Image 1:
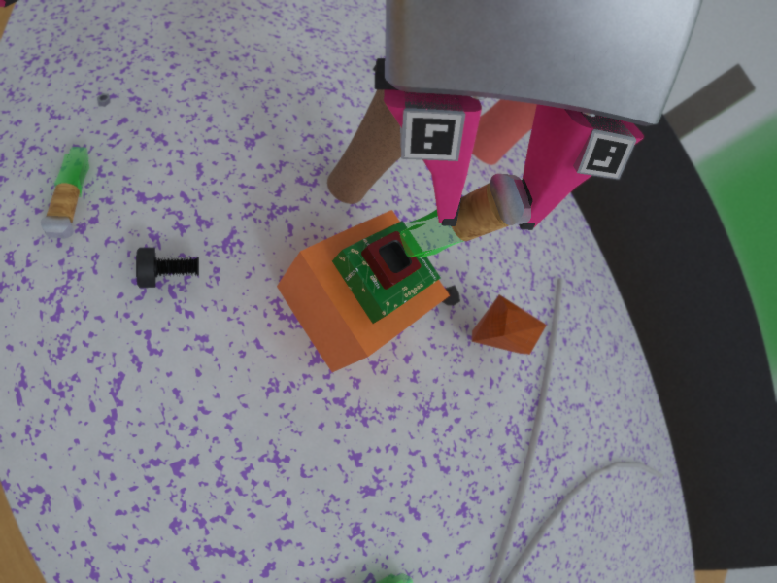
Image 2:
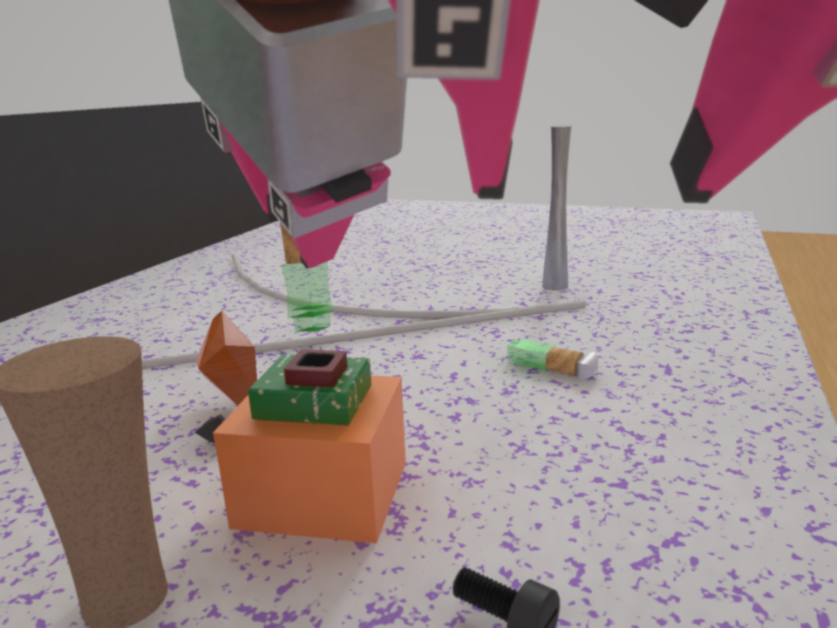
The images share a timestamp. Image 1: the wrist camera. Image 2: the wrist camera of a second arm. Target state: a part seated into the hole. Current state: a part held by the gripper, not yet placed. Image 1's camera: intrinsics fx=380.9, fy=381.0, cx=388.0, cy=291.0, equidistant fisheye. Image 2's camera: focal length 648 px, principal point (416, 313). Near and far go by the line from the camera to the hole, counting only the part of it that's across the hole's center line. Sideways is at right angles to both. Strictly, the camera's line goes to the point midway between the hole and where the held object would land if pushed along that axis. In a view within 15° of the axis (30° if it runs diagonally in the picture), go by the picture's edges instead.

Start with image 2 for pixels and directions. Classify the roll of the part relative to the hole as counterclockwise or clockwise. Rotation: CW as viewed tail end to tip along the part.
Clockwise

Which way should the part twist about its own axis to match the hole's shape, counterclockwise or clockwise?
Counterclockwise

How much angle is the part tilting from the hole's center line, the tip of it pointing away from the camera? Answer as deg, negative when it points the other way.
-12

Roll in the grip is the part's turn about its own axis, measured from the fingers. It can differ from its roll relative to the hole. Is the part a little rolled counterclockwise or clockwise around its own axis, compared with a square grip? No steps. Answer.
Counterclockwise
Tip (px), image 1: (411, 243)
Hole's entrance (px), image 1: (395, 256)
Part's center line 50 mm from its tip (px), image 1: (497, 204)
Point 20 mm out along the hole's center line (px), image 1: (417, 238)
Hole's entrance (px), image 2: (315, 359)
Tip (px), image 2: (312, 329)
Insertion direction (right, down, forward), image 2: [0.04, 0.94, 0.34]
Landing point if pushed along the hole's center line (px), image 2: (315, 359)
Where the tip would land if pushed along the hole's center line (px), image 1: (395, 256)

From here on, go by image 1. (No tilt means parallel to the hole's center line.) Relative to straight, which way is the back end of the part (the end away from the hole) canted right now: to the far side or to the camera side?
Far side
